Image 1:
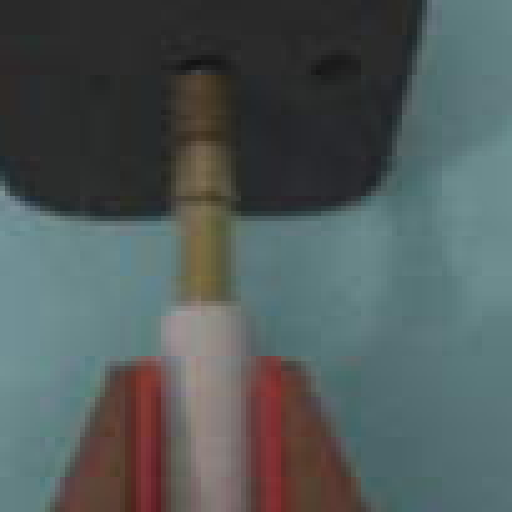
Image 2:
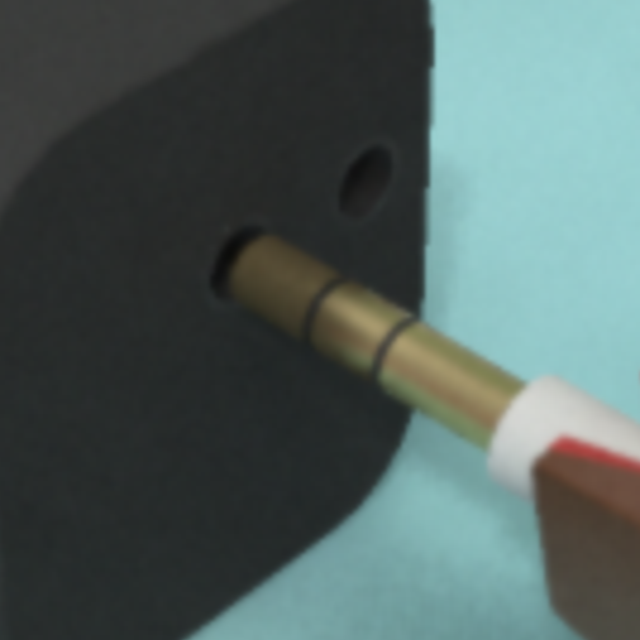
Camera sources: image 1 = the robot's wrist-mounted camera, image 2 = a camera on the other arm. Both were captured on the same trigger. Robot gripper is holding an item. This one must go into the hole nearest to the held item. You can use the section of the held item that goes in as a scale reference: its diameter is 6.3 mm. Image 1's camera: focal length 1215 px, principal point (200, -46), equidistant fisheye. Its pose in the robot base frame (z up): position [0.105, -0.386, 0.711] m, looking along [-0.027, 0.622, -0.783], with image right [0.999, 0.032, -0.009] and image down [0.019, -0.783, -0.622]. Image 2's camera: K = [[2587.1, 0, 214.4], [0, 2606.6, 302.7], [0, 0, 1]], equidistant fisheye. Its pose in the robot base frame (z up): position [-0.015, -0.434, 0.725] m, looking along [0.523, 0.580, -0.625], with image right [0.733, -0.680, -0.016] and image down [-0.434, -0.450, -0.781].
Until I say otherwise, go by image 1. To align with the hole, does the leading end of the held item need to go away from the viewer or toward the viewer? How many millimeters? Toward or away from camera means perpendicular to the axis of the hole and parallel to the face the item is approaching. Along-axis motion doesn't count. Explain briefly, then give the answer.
Image 1: tip at (201, 78), hole at (205, 71)
Image 2: tip at (249, 265), hole at (240, 262)
Let g be the gap along the axis, d the offset away from image 1's camera, and s the offset to the right in image 1
s ≈ -0.4 mm
In image 1 it looks 0.8 mm out along the axis: 0.84 g + 0.54 d = 0.8
In image 2 it looks -0.2 mm across the axis (down is positive): 0.67 d - 0.74 s = -0.2
Solving: g = 1.4 mm, d = -0.7 mm
Answer: 0.7 mm away
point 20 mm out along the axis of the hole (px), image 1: (207, 225)
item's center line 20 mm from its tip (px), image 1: (204, 234)
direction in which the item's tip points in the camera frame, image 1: [-0.01, -0.78, 0.62]
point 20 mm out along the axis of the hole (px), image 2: (419, 369)
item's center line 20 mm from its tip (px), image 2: (430, 372)
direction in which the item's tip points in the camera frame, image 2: [-0.71, -0.43, 0.56]
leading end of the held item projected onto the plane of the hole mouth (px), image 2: (236, 257)
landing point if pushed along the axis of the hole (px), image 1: (201, 67)
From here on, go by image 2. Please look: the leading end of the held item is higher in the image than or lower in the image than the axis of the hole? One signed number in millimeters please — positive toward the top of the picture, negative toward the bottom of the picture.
0.2
